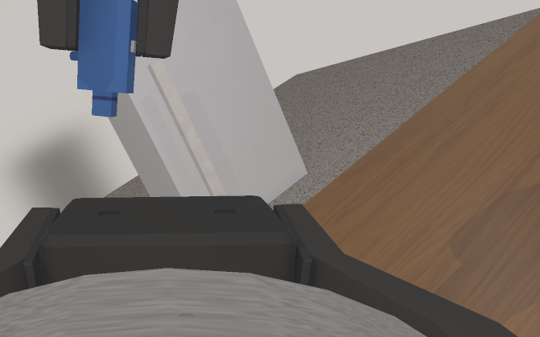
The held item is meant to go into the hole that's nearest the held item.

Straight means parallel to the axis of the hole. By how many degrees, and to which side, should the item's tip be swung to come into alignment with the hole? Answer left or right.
5 degrees, right

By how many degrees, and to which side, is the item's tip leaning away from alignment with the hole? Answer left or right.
5 degrees, left

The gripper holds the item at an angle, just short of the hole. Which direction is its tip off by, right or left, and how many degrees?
Left, 5 degrees
